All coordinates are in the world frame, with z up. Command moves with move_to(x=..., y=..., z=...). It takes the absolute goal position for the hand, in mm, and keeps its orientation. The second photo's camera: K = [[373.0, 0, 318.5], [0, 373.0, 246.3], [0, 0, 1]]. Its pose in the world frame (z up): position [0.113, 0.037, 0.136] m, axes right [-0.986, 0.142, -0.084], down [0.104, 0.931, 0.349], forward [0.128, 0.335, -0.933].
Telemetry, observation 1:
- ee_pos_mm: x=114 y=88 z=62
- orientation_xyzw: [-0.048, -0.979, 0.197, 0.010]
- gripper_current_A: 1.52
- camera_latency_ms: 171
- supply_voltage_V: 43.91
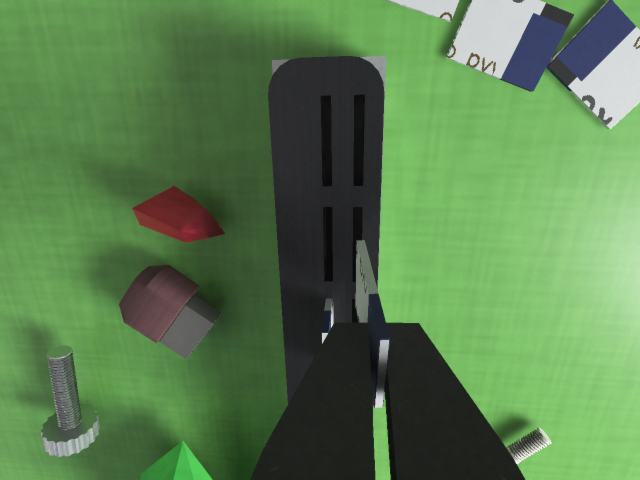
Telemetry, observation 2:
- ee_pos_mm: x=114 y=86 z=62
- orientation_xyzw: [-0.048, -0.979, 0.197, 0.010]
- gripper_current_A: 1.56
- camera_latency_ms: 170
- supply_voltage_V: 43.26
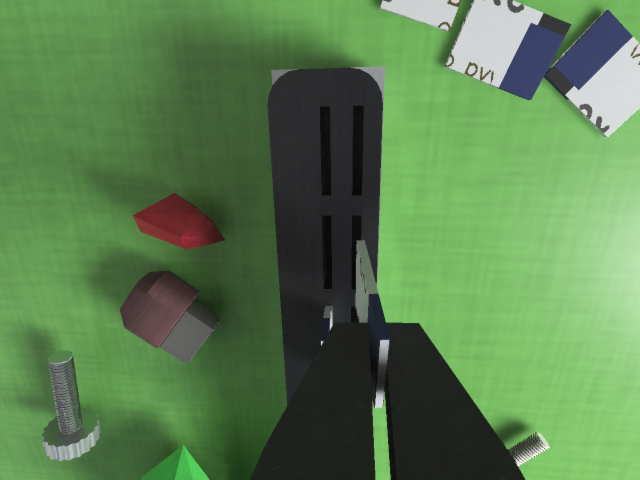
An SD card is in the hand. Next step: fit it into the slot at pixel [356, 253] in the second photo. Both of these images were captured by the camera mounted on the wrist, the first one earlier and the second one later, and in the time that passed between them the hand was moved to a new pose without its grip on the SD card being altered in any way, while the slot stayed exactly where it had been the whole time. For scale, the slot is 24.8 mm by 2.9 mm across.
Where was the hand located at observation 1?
x=114 y=88 z=62

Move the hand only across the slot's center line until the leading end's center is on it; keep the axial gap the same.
move_to(x=115, y=85, z=62)
